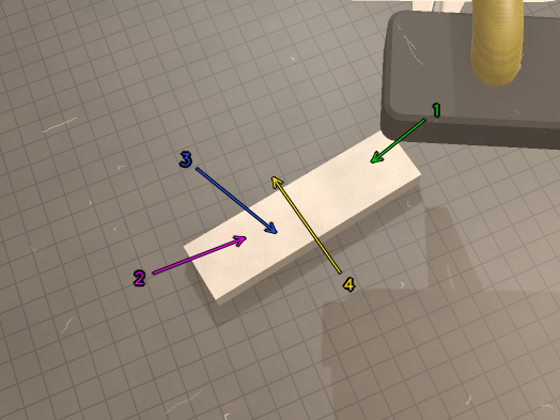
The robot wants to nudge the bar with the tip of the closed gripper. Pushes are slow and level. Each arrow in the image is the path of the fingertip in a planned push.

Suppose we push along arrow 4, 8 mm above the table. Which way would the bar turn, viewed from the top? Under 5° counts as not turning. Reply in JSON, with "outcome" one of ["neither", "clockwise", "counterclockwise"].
{"outcome": "clockwise"}
